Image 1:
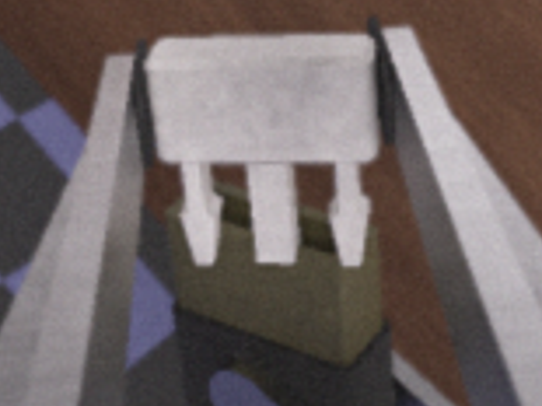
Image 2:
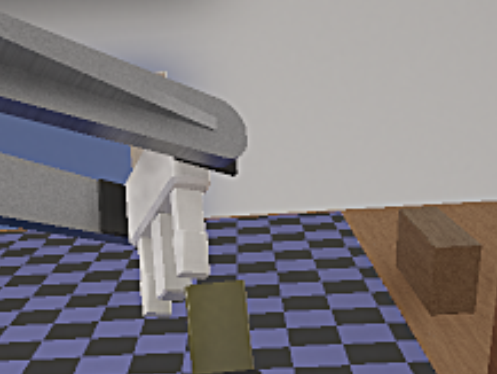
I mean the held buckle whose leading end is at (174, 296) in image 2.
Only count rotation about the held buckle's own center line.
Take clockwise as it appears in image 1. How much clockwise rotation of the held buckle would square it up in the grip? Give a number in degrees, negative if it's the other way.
-11
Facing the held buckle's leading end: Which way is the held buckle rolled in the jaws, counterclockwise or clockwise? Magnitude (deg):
counterclockwise, 11 deg
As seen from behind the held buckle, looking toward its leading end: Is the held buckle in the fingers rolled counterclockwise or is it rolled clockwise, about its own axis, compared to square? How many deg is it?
clockwise, 11 deg
